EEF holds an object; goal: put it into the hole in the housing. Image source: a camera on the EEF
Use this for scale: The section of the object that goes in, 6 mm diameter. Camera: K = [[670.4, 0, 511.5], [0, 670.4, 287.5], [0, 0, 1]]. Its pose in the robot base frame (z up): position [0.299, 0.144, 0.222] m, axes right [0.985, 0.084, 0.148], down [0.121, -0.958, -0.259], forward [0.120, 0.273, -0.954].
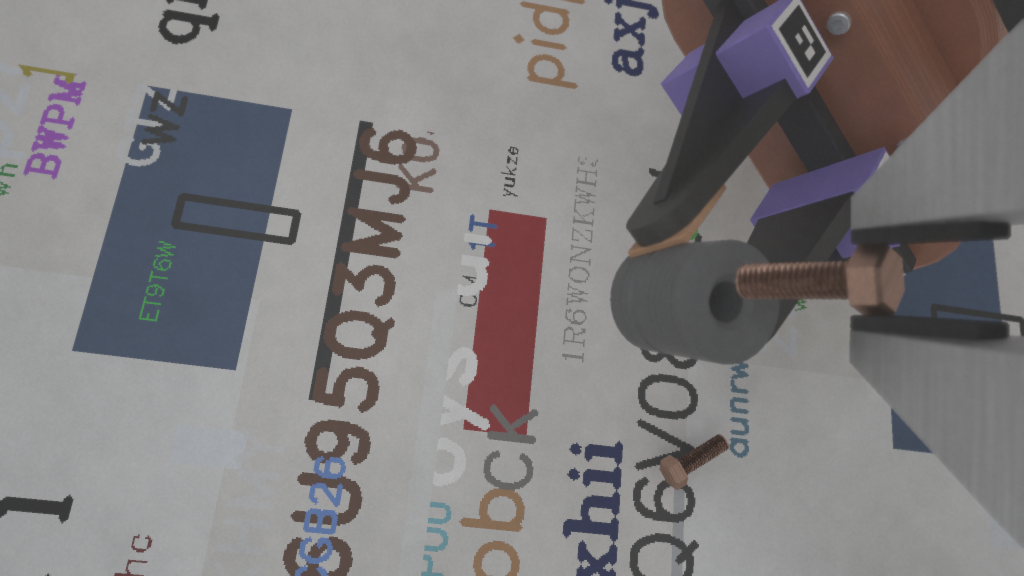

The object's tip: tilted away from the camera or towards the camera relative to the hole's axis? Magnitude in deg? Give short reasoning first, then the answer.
Tip at x=744, y=281
20 mm back along its center line: x=869, y=279
If it were straight, that would be at x=843, y=282
The difference has a component of 32.4 px away from the camera
At about 5.11 px/mm, that's 32.4 / 5.11 = 6.3 mm
Its back end leans asin(6.3 / 20) = 18° that way, so its tip points towards the camera
=> Towards, 18°
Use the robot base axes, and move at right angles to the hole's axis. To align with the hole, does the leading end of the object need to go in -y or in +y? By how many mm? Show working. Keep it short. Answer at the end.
Move down in the image ≈ 3.6 mm, along [0.09, -0.96, -0.27]
Move away from the camera ≈ 0.4 mm, along [0.96, 0.15, -0.23]
y: 3.6 × -0.96 + 0.4 × 0.15 = -3.4 mm
=> -y, 3.4 mm
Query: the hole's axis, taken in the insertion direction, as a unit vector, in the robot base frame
[-0.26, 0.24, -0.94]
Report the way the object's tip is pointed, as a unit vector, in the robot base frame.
[-0.55, 0.15, -0.82]
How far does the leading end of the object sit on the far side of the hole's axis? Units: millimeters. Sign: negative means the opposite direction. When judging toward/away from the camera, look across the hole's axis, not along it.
-0.4
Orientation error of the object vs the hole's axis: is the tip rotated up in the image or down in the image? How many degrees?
Down, 2°
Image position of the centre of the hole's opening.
x=731, y=302
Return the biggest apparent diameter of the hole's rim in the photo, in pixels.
43 px
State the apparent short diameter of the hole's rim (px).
34 px
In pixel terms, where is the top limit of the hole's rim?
x=731, y=280
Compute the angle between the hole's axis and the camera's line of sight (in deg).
40°
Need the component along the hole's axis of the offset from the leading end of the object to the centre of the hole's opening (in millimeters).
3.4 mm
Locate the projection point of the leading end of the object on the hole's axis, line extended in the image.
x=745, y=303
